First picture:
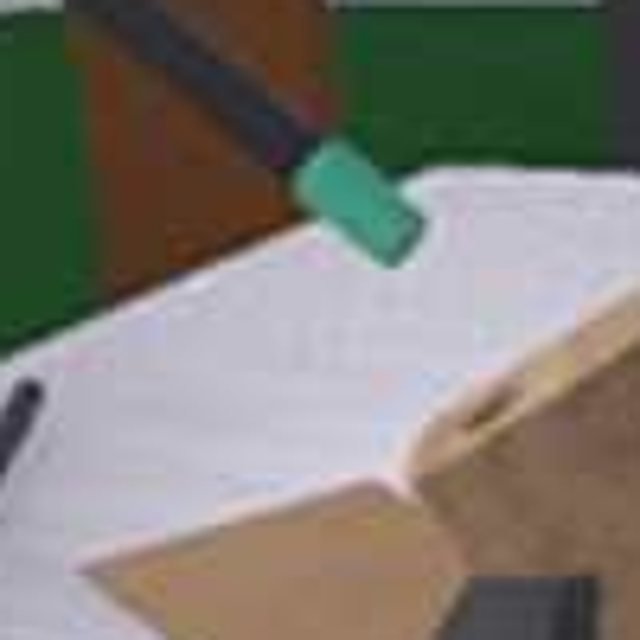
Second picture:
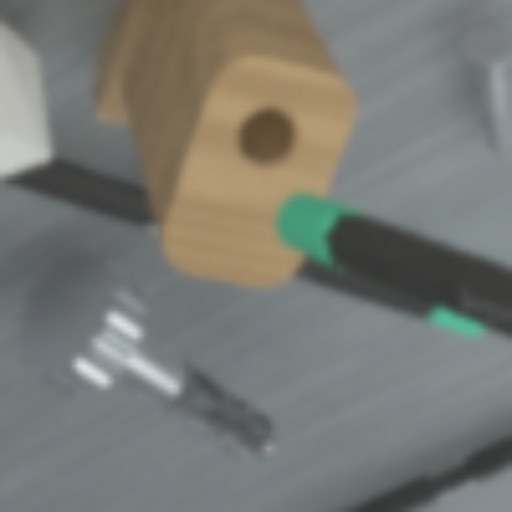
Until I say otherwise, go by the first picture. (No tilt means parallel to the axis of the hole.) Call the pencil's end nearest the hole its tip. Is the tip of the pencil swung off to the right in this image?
Yes.

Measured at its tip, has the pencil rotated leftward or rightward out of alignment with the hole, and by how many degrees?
Rightward, 14°

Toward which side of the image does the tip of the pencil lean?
Right

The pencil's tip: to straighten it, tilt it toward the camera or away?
Away, by 16°.

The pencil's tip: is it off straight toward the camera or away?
Toward, by 16°.

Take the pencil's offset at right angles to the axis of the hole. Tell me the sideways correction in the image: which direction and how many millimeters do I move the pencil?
Left, 4 mm

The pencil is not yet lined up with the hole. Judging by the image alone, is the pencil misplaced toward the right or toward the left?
Toward the right
